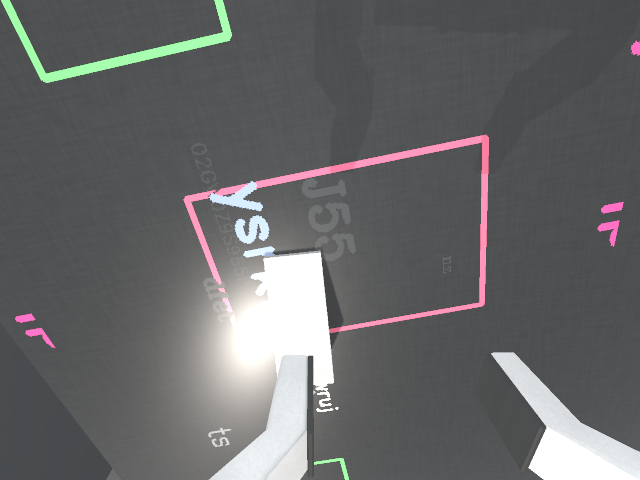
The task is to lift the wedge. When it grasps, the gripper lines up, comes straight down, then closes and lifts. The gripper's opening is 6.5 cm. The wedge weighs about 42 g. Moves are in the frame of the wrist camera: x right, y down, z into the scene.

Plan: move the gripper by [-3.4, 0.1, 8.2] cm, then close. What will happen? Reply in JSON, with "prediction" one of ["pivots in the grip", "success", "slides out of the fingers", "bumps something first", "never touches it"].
{"prediction": "success"}

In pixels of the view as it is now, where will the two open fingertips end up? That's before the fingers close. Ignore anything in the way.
[265, 319] and [362, 318]

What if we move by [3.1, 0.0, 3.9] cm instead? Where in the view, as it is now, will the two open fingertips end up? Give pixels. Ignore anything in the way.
[374, 340] and [497, 339]

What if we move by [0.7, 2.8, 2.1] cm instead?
[328, 415] and [469, 412]
